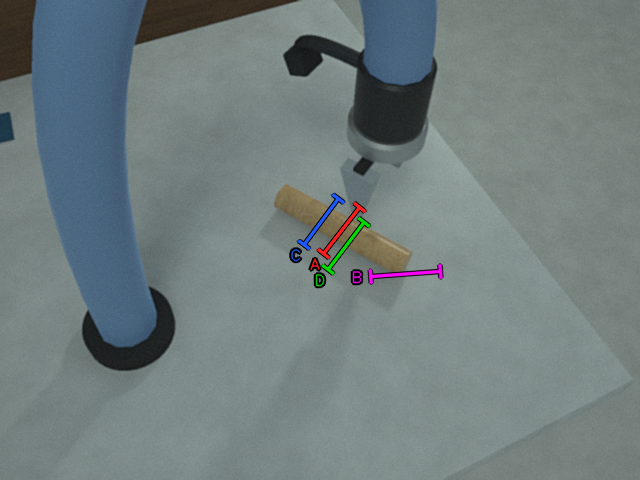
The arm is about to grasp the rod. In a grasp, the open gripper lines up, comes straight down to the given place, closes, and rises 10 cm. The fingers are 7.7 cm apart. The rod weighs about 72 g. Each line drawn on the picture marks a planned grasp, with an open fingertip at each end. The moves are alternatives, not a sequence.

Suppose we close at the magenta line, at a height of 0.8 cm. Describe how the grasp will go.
A finger catches its edge, and pushes it aside.

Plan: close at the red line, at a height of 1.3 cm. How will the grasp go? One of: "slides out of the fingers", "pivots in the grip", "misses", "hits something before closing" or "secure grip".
secure grip
